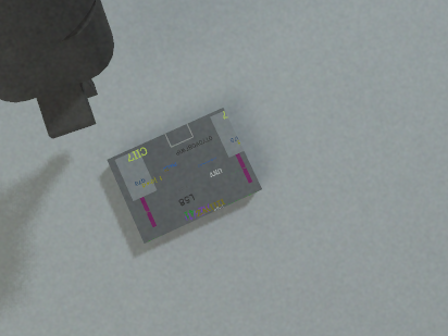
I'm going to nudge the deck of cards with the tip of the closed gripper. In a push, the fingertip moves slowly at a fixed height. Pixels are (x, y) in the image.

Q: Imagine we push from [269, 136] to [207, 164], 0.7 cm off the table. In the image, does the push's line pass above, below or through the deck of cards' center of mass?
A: Through it

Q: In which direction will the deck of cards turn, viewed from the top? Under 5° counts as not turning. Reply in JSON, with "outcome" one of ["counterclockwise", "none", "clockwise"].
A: {"outcome": "none"}
